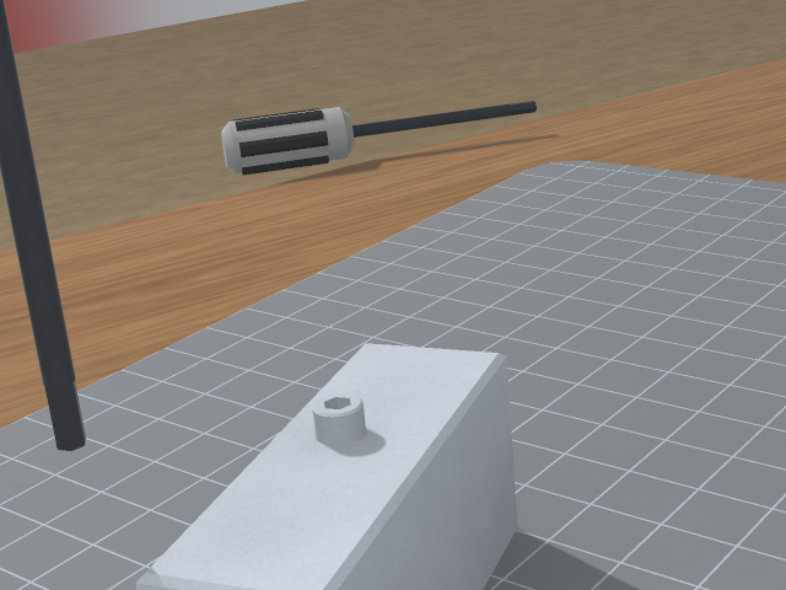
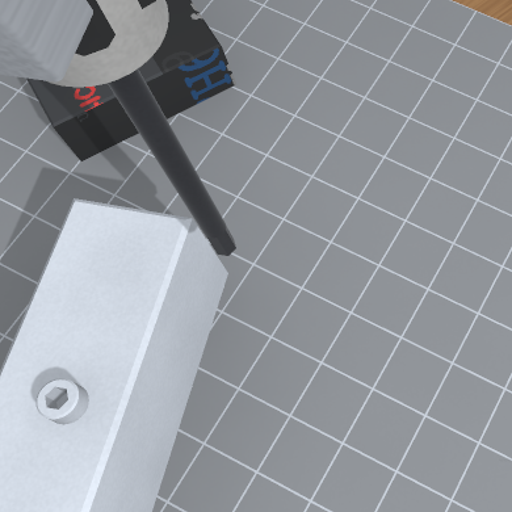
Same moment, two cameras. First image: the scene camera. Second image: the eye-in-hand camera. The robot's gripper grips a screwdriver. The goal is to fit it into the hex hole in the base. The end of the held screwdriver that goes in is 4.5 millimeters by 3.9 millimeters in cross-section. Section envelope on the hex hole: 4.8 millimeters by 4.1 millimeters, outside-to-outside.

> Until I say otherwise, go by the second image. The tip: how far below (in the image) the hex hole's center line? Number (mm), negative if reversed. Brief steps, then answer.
Tip at (226, 247), hex hole at (56, 398)
Gap along the axis ≈ 7.4 mm
Pushed straight in, it lands at (234, 260)
Its miss has a component of 142.0 px up in the image
Scale that way ≈ 4.77 px/mm
Offset = 142.0 / 4.77 = 29.8 mm
=> -29.8
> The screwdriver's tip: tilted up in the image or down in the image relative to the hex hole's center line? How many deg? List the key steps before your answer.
Tip at (226, 247)
50 mm back along its center line: (149, 120)
If it were straight, that would be at (147, 119)
The difference has a component of 1.1 px down in the image
At about 5.79 px/mm, that's 1.1 / 5.79 = 0.2 mm
Its rear end leans asin(0.2 / 50) = 0° that way
=> 0°
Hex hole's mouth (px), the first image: (337, 403)
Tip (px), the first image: (72, 445)
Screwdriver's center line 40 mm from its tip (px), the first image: (19, 173)
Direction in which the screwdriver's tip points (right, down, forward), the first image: [0.09, 0.93, 0.35]
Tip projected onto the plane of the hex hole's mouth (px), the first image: (80, 491)
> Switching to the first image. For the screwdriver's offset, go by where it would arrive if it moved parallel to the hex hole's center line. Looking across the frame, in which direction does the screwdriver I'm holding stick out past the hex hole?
To the left.
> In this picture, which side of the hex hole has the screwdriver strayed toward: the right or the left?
It has strayed toward the left.
